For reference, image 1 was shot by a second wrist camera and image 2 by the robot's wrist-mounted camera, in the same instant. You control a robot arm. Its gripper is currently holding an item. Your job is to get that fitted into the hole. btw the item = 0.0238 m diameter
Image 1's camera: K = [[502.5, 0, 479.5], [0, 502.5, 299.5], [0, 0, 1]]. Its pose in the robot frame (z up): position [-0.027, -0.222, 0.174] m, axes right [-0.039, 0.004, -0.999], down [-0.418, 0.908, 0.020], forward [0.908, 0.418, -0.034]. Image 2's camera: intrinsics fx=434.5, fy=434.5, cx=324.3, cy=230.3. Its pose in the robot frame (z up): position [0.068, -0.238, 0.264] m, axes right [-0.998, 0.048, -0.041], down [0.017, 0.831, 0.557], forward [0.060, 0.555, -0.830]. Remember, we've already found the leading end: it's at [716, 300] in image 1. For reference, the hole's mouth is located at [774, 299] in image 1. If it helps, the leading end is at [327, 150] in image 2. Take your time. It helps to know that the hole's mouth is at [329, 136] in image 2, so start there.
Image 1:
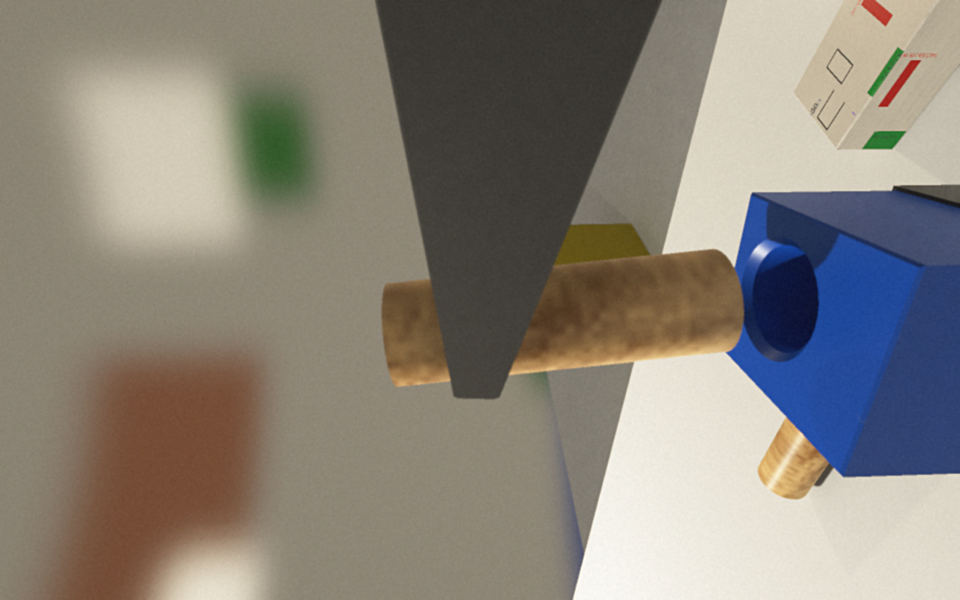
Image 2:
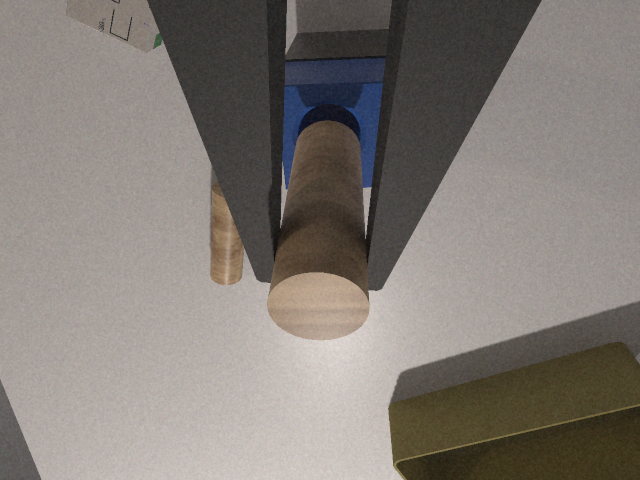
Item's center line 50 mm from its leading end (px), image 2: [322, 239]
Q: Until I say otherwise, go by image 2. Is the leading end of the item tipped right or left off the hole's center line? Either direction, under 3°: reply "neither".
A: neither
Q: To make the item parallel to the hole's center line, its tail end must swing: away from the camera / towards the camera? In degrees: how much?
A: Towards, 5.4°
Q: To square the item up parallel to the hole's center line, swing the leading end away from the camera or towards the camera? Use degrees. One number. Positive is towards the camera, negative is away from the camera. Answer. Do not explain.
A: -5.4
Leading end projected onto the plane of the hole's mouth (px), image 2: [329, 136]
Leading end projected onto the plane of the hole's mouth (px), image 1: [774, 299]
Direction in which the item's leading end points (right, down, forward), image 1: [0.99, -0.11, -0.01]
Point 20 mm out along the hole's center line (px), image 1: [689, 301]
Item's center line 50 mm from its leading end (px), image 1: [499, 323]
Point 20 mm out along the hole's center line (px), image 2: [327, 158]
